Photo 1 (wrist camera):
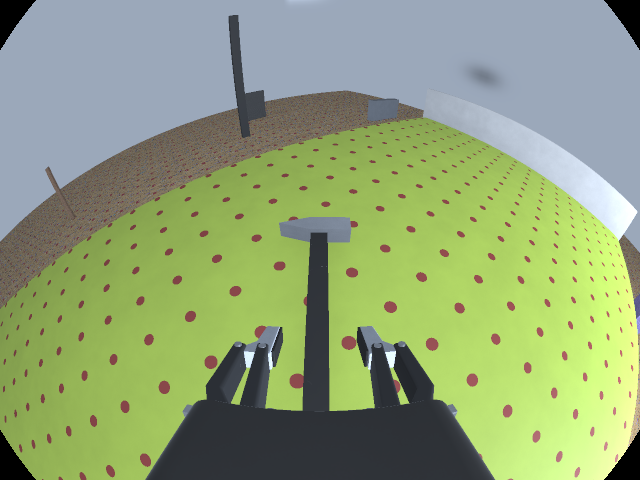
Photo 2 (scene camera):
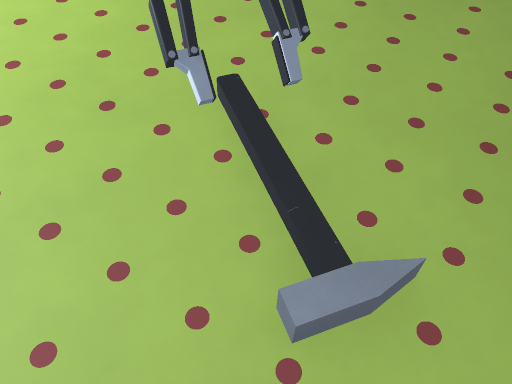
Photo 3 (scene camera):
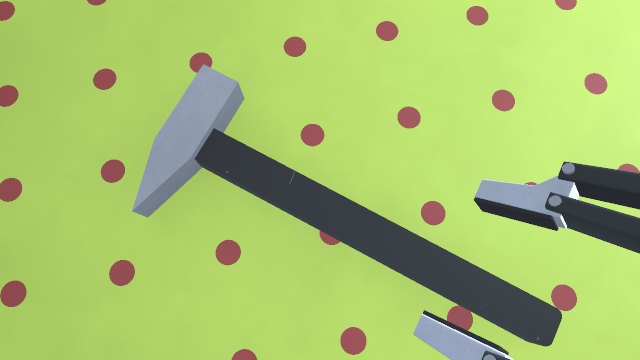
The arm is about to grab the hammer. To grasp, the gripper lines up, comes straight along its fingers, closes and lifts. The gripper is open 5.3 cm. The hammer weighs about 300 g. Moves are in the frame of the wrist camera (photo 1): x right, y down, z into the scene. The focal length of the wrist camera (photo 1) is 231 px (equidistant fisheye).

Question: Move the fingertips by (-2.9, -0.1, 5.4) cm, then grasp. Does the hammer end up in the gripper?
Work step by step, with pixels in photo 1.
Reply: Open fingertips: (261, 310) and (317, 311)
Their height above the table: 0.8 cm
Way in: a finger hits the hammer at (319, 325).
Answer: No.
